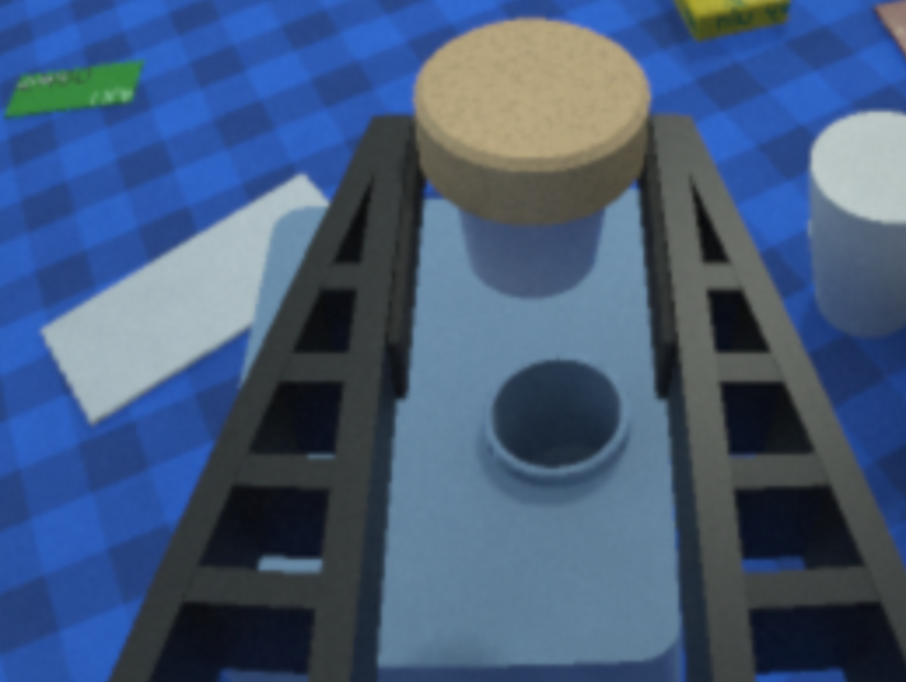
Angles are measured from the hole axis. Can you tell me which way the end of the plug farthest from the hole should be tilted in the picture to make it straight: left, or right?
Left
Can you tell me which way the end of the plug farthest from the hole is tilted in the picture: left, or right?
Right
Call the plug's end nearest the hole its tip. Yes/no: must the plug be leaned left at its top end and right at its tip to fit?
yes
